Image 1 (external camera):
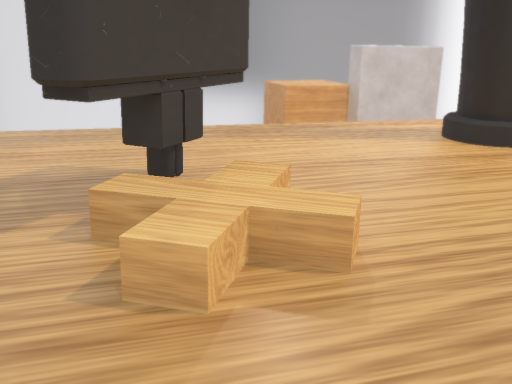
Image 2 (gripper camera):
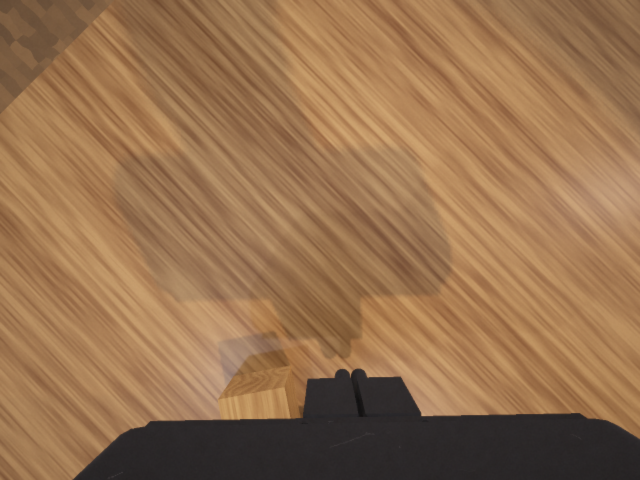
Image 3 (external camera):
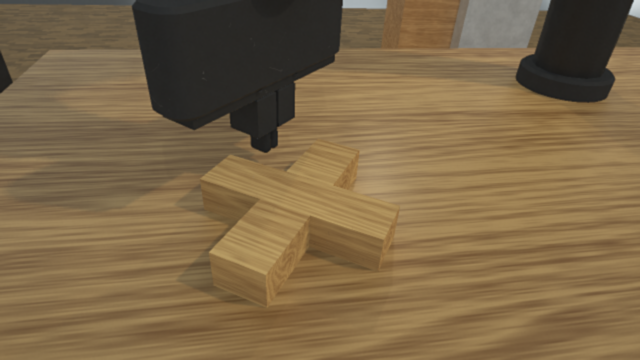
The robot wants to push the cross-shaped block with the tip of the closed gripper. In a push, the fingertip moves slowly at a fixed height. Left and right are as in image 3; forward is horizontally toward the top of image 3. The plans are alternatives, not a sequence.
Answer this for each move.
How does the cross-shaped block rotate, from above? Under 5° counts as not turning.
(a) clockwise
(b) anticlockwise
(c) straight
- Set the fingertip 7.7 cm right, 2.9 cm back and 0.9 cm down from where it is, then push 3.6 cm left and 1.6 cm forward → b
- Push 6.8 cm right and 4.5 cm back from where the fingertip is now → a
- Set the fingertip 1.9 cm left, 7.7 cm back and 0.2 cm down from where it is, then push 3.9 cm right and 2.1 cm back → b
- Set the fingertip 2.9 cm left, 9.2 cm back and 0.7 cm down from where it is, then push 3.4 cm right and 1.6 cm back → b
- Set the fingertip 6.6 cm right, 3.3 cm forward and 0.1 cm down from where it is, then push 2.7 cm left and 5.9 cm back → c
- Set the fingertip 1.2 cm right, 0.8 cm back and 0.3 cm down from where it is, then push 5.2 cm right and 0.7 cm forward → a
